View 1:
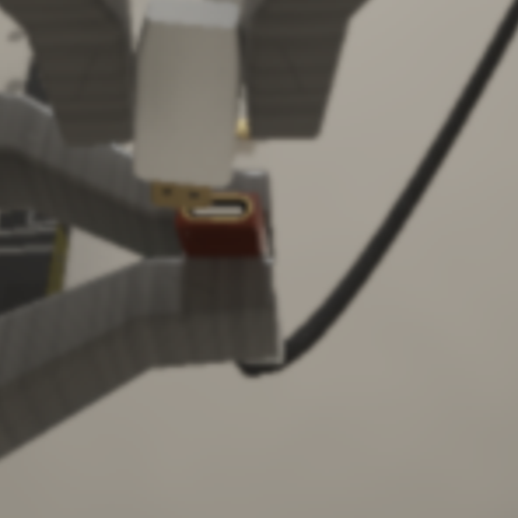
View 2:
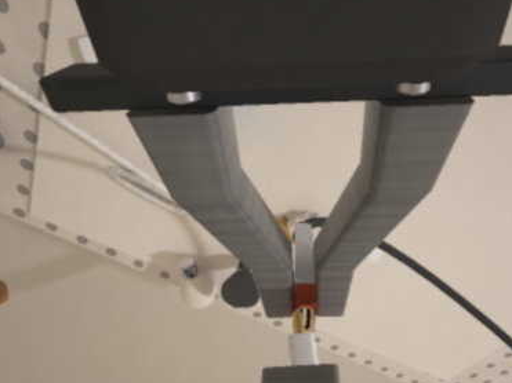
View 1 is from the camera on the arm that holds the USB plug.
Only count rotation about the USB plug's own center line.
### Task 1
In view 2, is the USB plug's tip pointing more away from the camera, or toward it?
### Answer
Away
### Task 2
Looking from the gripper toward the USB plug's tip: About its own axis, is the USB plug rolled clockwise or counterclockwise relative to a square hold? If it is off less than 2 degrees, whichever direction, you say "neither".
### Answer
Clockwise
